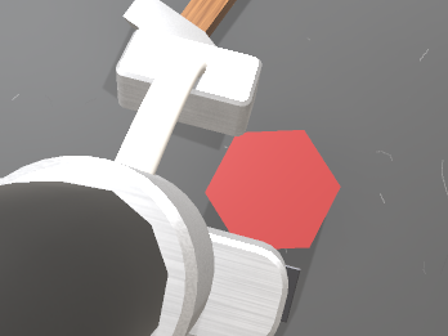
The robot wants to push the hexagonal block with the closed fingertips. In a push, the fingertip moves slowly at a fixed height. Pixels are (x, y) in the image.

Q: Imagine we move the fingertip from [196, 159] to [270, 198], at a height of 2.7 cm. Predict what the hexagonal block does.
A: It slides, and turns counterclockwise by about 15° (seen from above).
